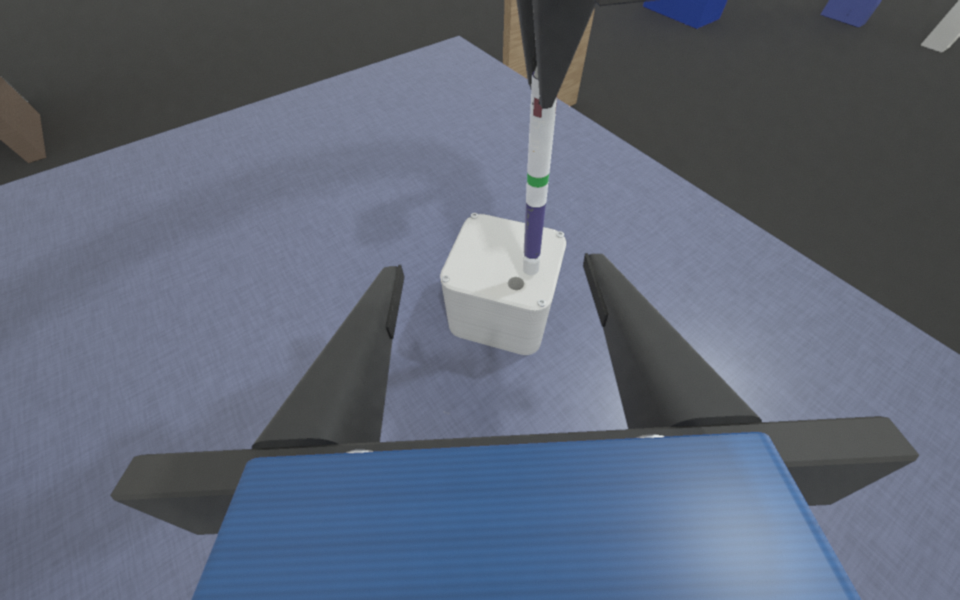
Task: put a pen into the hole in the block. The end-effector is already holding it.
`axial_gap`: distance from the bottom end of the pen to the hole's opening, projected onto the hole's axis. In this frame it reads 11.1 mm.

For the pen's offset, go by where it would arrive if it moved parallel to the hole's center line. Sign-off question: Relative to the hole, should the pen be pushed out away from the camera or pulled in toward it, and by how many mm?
In toward the camera, 3.2 mm

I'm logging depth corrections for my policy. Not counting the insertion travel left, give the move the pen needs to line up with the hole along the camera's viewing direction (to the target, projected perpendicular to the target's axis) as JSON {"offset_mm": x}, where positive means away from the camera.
{"offset_mm": -3.2}

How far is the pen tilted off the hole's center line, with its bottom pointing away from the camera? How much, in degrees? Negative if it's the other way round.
-2

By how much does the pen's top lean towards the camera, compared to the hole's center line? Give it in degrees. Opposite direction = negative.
-2

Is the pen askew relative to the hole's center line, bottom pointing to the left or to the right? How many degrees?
3 deg right

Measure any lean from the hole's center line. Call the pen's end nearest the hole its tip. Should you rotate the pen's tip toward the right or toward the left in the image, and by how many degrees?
Toward the left, 3°
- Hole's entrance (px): [515, 283]
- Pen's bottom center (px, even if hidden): [530, 270]
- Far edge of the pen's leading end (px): [531, 265]
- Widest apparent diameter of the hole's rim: 17 px
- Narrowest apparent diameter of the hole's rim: 14 px
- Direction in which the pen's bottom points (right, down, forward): [0.04, 0.60, 0.80]
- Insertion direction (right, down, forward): [0.00, 0.56, 0.83]
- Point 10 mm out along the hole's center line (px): [516, 273]
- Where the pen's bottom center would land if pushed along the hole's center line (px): [529, 280]
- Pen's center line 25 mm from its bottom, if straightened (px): [535, 242]
